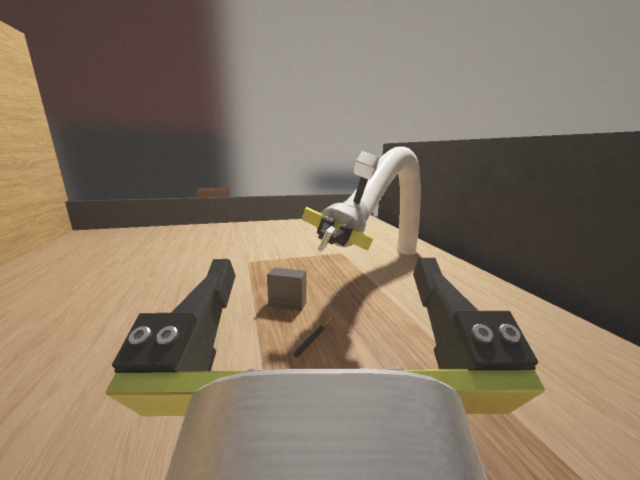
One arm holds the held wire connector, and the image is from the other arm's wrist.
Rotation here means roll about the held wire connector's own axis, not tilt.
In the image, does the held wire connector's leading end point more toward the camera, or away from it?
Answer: Toward
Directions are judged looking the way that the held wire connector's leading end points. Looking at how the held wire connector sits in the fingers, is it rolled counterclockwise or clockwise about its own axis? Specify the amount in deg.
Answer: Counterclockwise, 5°
